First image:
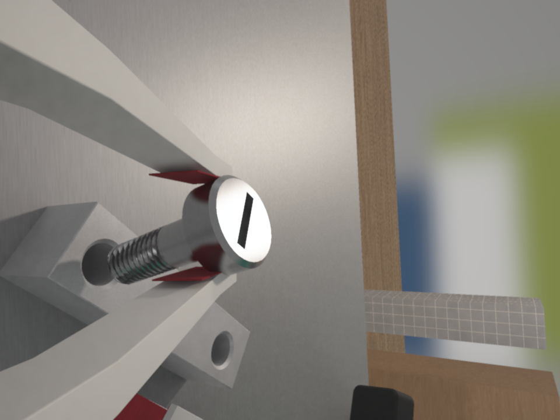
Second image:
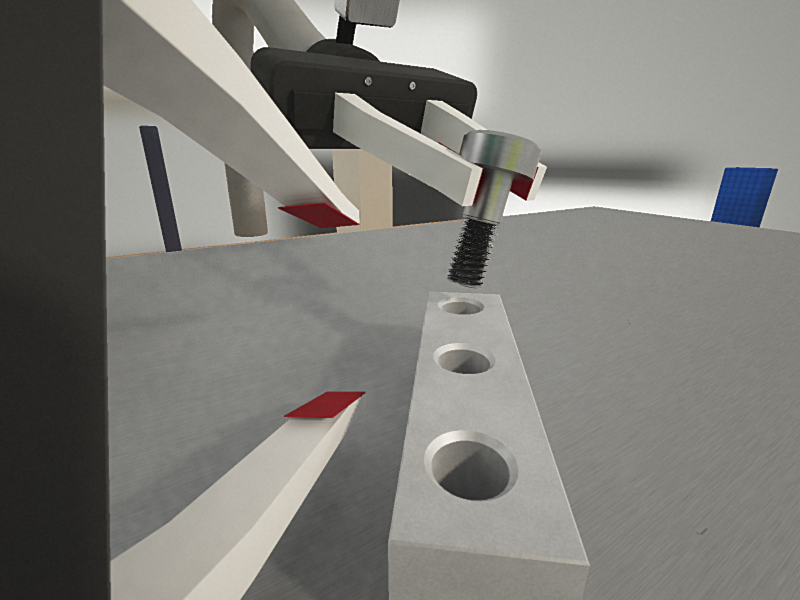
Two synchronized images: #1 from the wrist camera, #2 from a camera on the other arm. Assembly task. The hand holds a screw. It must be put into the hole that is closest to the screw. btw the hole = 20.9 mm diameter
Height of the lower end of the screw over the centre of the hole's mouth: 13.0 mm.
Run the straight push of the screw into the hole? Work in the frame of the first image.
No. Swing the screw's back end 15 degrees toward the bottom of the picture, pivoting on its tip. Shift the screw 1.4 mm to the near side. Then guide it straight in.
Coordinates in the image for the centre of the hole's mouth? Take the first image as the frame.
(104, 264)
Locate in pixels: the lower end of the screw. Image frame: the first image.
(124, 264)
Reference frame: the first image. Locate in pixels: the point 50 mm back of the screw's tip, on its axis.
(202, 235)
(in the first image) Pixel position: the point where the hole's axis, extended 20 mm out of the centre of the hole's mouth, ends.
(132, 265)
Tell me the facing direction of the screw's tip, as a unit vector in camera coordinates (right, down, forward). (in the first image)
[-0.83, 0.31, 0.47]
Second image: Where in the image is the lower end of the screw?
(464, 283)
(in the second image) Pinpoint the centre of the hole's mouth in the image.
(460, 305)
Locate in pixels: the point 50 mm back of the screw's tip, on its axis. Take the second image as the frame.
(490, 187)
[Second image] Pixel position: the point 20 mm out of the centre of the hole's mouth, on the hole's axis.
(463, 269)
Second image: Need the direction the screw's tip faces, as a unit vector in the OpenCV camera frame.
[-0.23, 0.95, 0.22]
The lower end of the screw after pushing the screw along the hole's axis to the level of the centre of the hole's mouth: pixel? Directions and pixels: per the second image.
(462, 306)
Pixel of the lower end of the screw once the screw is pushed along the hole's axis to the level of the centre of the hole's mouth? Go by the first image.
(106, 263)
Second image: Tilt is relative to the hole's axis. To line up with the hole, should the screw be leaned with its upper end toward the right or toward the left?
Its upper end should be leaned toward the left.
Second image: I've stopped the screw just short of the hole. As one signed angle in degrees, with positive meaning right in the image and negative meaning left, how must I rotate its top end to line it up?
-12°
